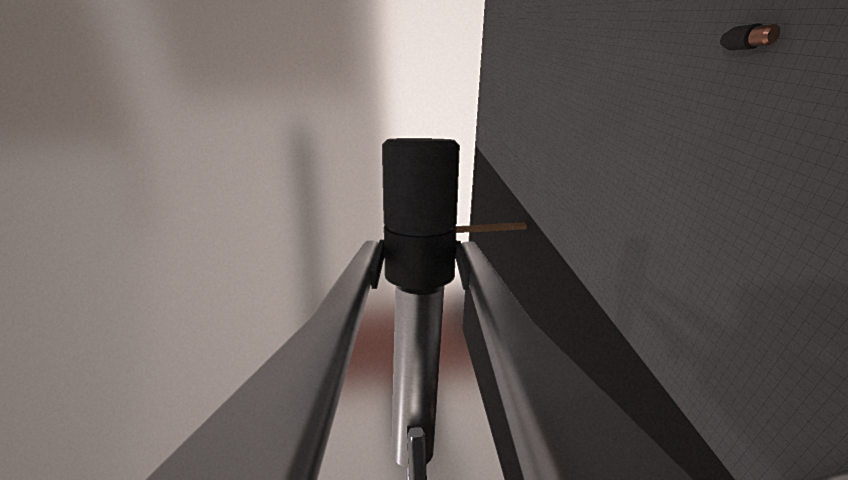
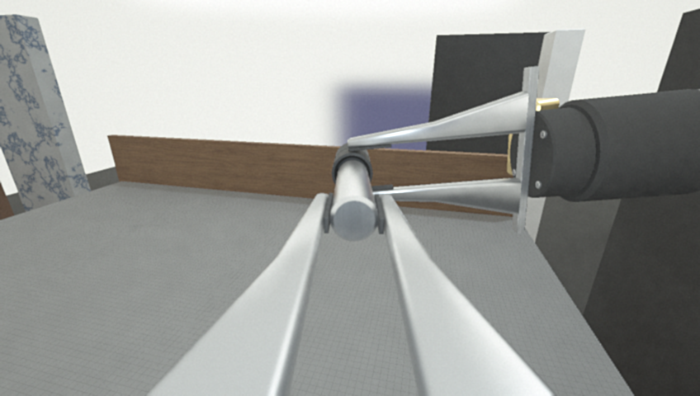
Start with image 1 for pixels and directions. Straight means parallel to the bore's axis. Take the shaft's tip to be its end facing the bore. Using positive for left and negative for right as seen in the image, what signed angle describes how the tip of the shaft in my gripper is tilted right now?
-2°
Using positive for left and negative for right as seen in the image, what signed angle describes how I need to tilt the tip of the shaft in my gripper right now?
2°
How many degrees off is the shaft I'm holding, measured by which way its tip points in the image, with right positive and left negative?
2°
